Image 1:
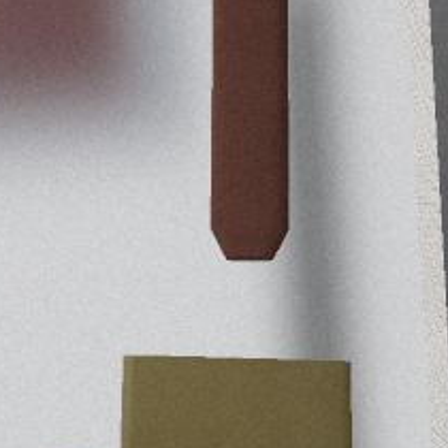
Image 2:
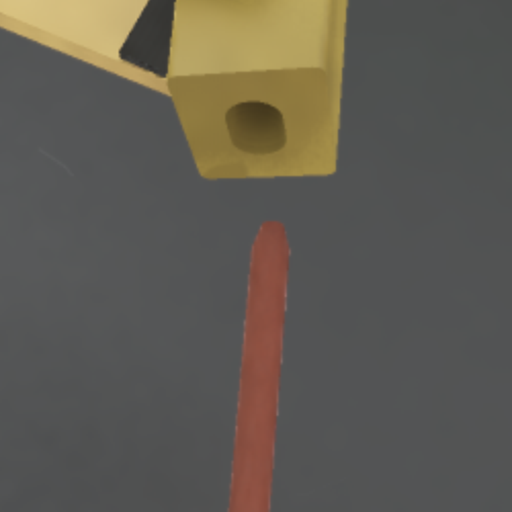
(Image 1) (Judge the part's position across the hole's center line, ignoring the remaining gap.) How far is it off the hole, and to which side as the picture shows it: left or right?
3 mm to the right

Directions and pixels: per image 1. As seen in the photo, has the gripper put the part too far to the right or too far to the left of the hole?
It has put it too far to the right.

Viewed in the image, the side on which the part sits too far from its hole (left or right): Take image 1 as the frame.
Right

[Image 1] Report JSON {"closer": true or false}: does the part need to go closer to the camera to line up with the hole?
{"closer": true}

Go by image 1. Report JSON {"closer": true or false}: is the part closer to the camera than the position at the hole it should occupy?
{"closer": false}
